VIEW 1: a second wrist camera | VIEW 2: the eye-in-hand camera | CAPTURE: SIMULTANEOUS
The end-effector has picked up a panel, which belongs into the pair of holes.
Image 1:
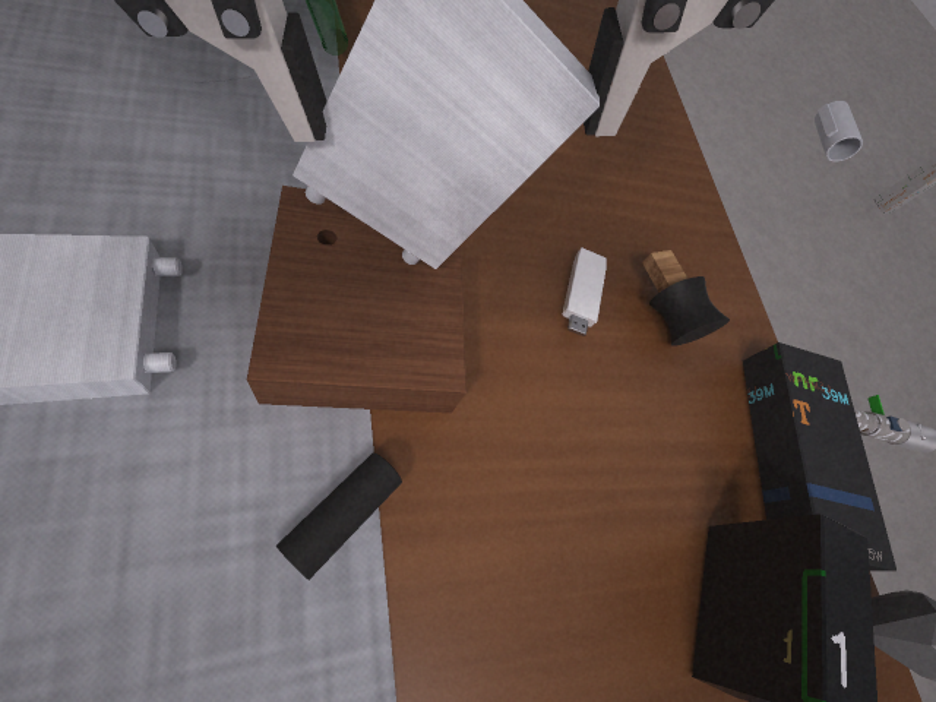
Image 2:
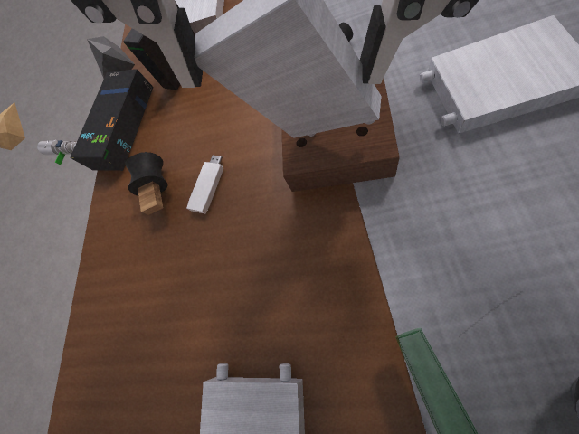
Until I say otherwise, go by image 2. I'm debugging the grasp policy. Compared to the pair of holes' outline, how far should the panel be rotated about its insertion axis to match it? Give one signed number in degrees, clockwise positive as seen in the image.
-14°
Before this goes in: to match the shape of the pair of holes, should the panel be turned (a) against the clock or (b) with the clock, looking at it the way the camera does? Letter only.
a
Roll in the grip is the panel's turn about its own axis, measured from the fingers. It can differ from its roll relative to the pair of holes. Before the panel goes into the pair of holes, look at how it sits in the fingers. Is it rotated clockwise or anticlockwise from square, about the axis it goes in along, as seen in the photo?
It's rotated clockwise from square.
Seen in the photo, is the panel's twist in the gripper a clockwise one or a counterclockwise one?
It's a clockwise twist.
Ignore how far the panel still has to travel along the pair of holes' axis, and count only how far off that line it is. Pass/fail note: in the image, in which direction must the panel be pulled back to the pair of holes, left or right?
Left
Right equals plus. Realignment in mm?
-5.5 mm
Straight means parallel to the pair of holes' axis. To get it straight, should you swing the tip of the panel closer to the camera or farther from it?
closer
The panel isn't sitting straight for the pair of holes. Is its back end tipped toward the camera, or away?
Toward
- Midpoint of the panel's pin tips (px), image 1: (363, 229)
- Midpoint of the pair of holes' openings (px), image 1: (379, 244)
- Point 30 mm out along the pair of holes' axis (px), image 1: (388, 175)
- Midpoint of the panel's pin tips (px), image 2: (339, 126)
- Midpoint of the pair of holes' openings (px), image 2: (331, 137)
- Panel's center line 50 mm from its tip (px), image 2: (281, 66)
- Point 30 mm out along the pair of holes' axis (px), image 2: (323, 97)
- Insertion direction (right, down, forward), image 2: [0.25, 0.31, 0.92]
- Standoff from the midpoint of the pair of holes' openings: 7.1 mm
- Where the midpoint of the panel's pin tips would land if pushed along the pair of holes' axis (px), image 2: (340, 134)
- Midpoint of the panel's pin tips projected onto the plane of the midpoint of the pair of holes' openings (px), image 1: (362, 243)
